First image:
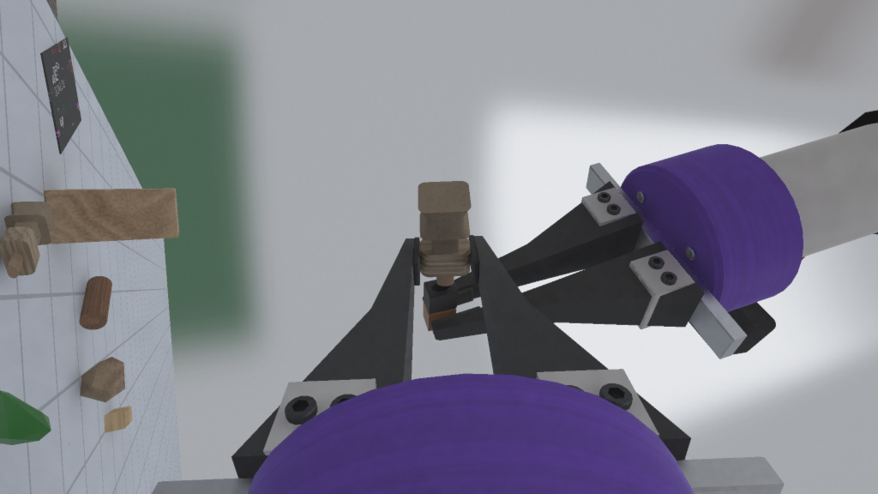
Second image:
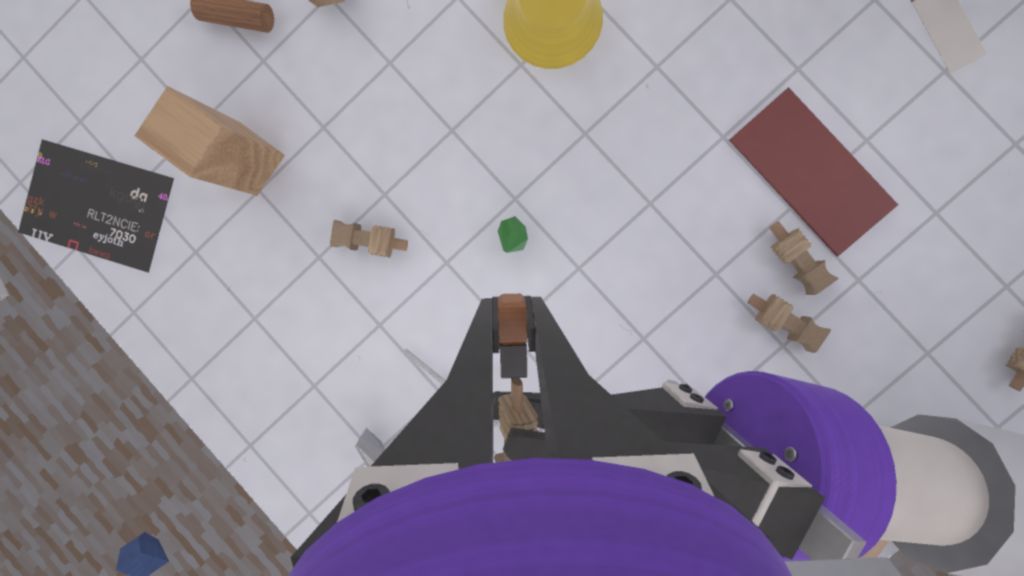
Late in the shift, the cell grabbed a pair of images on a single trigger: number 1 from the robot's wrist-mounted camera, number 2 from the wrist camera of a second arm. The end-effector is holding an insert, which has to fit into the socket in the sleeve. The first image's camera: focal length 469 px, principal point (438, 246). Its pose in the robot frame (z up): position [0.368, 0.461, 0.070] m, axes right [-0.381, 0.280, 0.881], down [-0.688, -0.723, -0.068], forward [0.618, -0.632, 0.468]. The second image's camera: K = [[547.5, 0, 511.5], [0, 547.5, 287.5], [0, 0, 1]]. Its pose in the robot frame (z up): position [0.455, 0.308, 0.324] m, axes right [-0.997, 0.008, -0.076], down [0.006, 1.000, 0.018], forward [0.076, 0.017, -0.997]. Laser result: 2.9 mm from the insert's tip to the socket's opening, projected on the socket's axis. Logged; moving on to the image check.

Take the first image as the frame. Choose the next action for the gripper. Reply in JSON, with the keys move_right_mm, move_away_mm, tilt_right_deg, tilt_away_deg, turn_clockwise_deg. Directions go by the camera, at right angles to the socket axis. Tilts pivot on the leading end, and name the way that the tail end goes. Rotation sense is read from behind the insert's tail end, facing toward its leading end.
{"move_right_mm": -1.6, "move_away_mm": 0.3, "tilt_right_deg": 3, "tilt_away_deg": 1, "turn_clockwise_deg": -15}

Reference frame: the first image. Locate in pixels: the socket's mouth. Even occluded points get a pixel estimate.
(441, 286)

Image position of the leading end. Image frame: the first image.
(445, 282)

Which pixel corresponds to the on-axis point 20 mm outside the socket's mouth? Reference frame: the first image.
(443, 251)

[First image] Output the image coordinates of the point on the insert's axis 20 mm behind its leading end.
(444, 247)

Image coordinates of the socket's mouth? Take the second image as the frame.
(513, 370)

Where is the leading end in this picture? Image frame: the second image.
(516, 381)

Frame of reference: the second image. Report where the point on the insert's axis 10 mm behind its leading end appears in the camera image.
(517, 408)

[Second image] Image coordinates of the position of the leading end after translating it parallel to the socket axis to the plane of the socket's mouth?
(516, 372)

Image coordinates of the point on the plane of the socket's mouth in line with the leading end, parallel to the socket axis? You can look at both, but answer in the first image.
(445, 287)

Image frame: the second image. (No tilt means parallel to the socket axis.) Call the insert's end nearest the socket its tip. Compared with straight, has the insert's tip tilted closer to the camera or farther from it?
Closer to the camera.

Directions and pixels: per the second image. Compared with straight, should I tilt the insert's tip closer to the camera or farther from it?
Farther from the camera.
